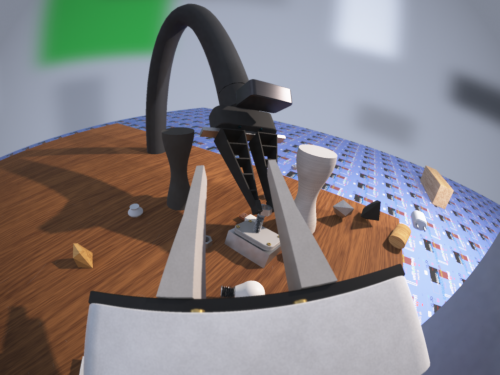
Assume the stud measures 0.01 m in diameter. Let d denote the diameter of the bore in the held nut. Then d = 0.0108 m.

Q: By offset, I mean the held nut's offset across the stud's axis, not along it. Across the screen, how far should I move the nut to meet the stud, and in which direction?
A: 3 mm to the left

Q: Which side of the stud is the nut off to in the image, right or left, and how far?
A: Right, 3 mm
